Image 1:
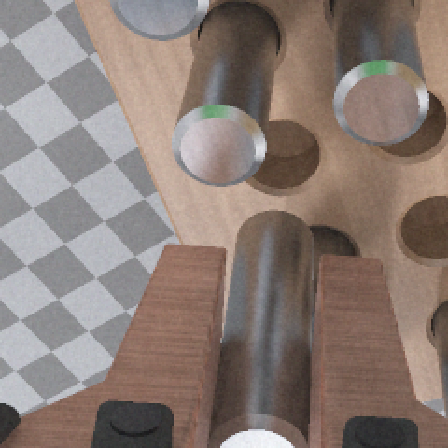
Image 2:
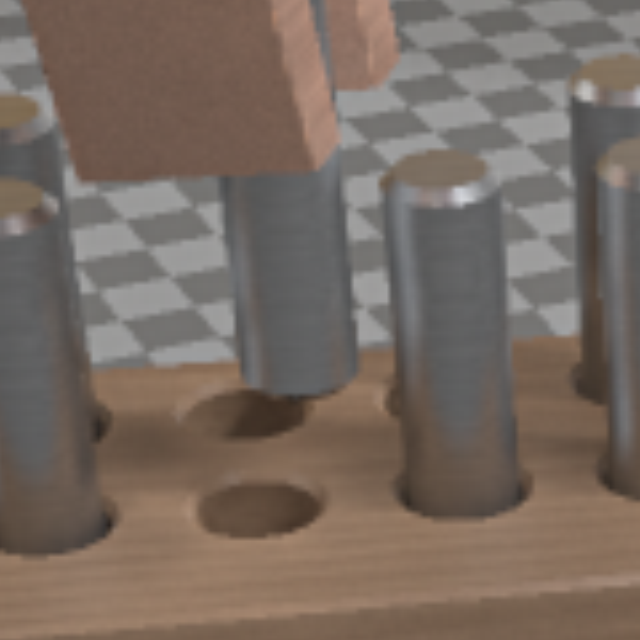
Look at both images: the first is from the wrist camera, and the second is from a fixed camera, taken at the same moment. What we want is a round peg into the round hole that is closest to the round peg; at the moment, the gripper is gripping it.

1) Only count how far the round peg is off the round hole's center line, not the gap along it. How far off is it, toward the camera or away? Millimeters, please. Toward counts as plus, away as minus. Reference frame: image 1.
-6.2 mm
